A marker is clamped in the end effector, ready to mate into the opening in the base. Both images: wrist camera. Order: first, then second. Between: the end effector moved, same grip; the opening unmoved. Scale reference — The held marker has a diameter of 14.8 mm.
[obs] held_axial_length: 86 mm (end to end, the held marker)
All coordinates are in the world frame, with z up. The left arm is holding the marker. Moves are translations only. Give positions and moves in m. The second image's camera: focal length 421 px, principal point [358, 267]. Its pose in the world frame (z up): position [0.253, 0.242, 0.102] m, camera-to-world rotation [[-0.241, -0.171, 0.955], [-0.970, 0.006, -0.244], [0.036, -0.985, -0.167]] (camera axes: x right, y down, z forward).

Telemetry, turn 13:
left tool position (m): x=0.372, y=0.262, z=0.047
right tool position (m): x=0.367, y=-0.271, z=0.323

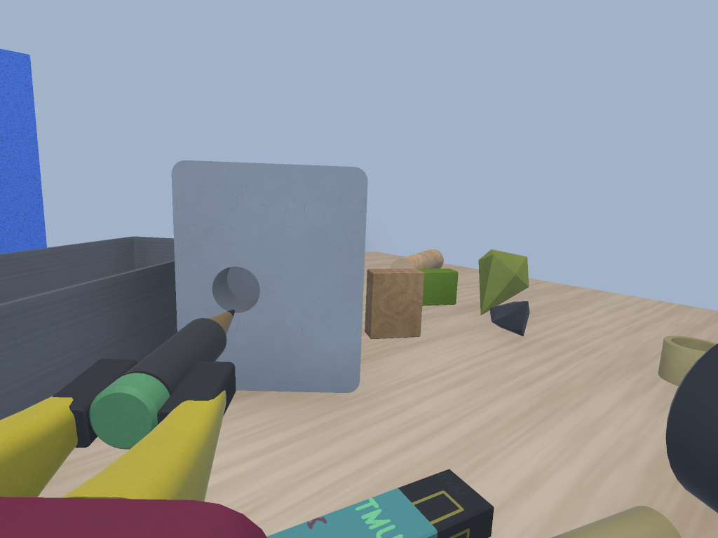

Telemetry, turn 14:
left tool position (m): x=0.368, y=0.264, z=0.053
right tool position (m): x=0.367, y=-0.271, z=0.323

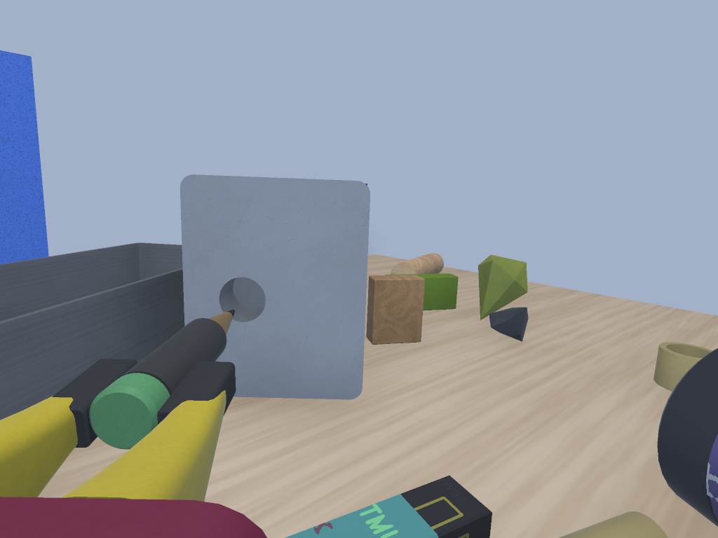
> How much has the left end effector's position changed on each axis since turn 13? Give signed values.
x=-0.004, y=0.002, z=0.006
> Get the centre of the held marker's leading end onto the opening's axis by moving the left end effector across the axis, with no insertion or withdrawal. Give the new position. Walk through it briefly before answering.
Now at x=0.368, y=0.264, z=0.053
Move by x=0.000, y=0.000, z=0.001
x: 0.368 + 0.000 = 0.368
y: 0.264 + 0.000 = 0.264
z: 0.053 + 0.001 = 0.054
Answer: x=0.368, y=0.264, z=0.054
